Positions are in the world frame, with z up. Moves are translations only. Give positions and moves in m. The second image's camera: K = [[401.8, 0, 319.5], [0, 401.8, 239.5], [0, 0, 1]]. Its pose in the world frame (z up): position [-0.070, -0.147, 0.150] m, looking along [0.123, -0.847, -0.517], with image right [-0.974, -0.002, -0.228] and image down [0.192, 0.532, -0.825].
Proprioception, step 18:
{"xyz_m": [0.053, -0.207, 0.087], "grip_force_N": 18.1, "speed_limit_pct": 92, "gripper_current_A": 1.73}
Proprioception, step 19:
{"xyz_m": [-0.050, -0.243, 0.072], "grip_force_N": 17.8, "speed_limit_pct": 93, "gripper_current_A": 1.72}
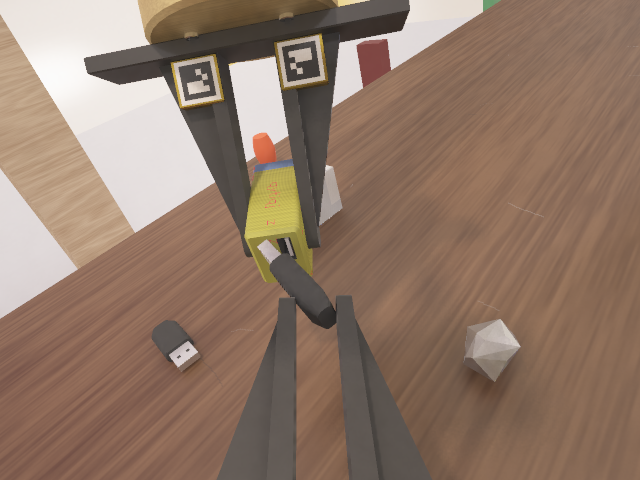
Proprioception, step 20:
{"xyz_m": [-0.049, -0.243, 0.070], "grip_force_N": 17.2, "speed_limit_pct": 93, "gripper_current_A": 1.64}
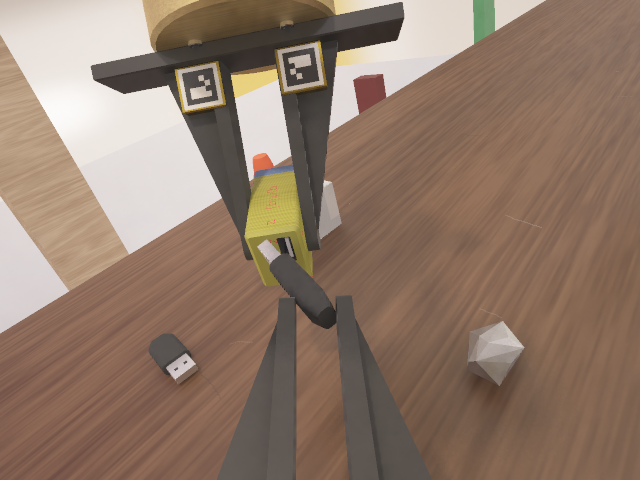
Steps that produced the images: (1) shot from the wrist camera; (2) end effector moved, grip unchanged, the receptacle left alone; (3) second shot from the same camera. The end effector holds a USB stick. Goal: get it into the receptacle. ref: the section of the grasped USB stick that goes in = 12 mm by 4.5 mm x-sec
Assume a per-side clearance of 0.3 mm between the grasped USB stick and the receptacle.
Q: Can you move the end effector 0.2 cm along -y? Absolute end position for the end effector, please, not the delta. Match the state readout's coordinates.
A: [-0.049, -0.245, 0.070]
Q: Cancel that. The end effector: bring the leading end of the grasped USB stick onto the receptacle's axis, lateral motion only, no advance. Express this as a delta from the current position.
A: [-0.006, 0.000, -0.002]
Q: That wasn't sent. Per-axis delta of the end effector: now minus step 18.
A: [-0.102, -0.036, -0.017]
